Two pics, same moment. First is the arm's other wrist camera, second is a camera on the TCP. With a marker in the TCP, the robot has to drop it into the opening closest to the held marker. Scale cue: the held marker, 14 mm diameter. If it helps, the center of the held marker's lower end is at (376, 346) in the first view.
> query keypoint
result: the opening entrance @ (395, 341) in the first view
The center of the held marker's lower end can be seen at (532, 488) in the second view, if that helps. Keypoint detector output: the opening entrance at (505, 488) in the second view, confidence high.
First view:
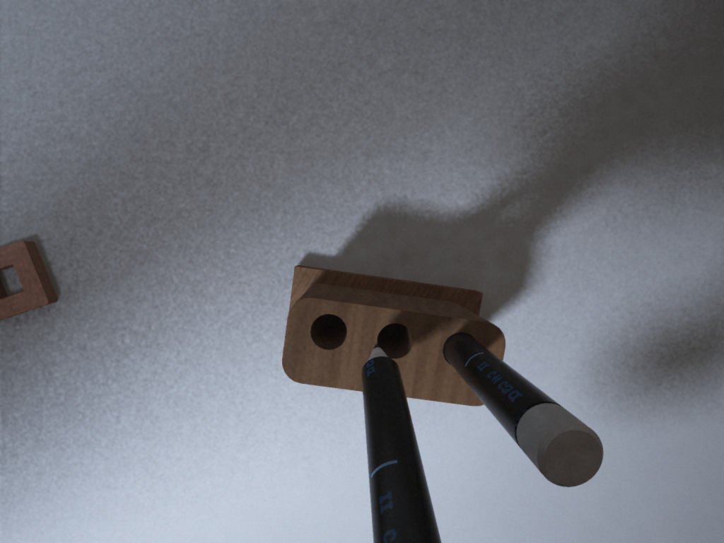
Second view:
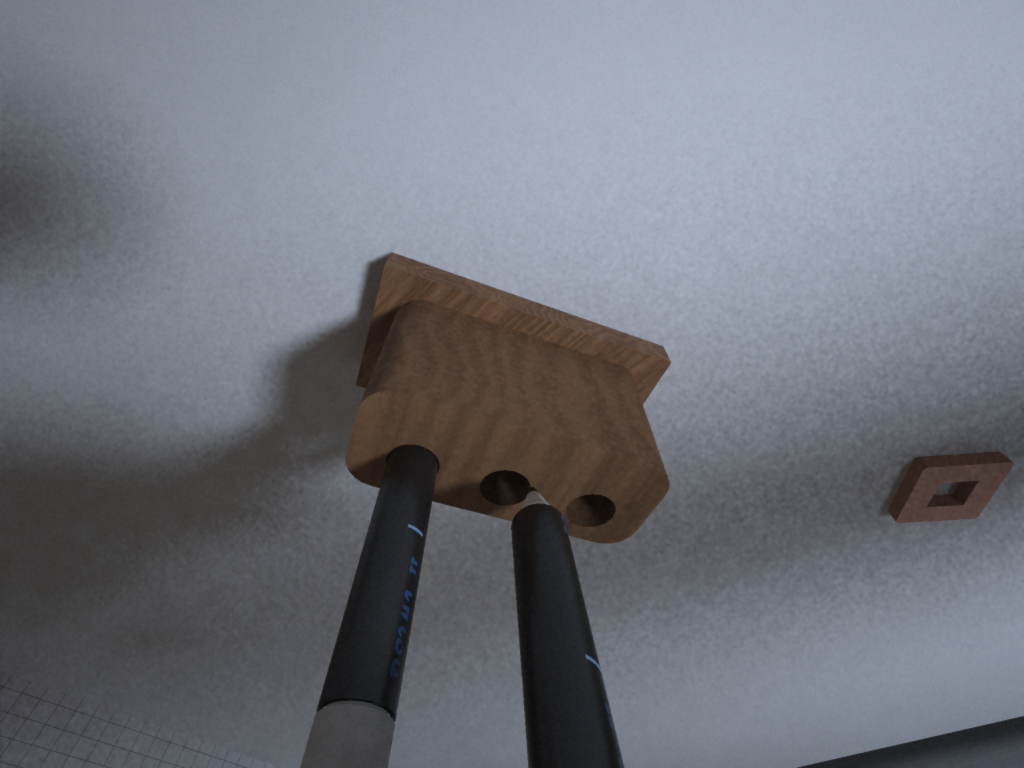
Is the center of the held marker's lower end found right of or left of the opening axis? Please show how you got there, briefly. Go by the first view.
Leading end at (376, 346), opening at (395, 341)
Gap along the axis ≈ 0.3 mm
Pushed straight in, it lands at (376, 345)
Its miss has a component of 19.2 px left
Scale that way ≈ 2.44 px/mm
Offset = 19.2 / 2.44 = 7.9 mm
So: Left
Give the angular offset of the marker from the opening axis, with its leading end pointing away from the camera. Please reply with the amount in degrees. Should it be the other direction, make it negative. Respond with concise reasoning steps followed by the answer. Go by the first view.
Leading end at (376, 346)
50 mm back along its center line: (391, 443)
If it were straight, that would be at (390, 399)
The difference has a component of 45.6 px away from the camera
At about 3.53 px/mm, that's 45.6 / 3.53 = 12.9 mm
Its back end leans asin(12.9 / 50) = 15° that way, so its leading end points towards the camera
So: -15
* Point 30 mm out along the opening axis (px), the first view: (406, 366)
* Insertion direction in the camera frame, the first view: [-0.02, -0.08, 1.00]
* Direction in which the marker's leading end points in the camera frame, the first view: [-0.03, -0.35, 0.94]
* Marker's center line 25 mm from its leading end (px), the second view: (541, 544)
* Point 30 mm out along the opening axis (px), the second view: (503, 581)
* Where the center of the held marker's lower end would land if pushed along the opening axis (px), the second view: (532, 488)
